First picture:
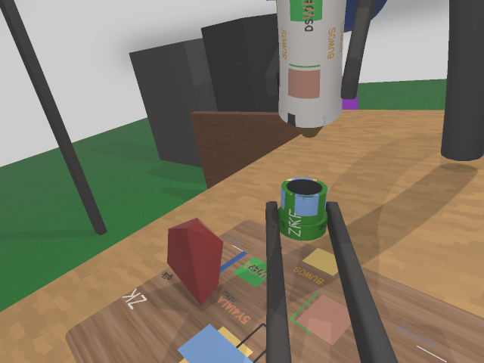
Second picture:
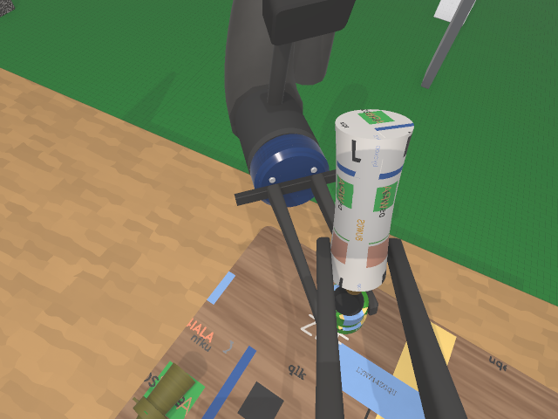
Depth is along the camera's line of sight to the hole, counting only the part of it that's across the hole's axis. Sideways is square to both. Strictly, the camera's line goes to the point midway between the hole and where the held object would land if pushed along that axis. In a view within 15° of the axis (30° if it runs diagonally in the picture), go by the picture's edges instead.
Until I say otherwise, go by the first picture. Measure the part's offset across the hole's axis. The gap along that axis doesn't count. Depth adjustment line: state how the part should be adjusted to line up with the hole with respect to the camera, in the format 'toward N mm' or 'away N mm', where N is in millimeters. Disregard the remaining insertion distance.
toward 3.7 mm

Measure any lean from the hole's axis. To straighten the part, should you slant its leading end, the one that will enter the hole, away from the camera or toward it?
toward

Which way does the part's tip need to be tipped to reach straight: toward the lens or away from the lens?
Toward the lens, by 22°.

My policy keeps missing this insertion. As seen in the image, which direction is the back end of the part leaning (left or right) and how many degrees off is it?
Left, 3 degrees

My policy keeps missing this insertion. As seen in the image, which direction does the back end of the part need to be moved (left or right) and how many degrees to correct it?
Right, 3 degrees

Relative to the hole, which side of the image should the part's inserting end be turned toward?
Left
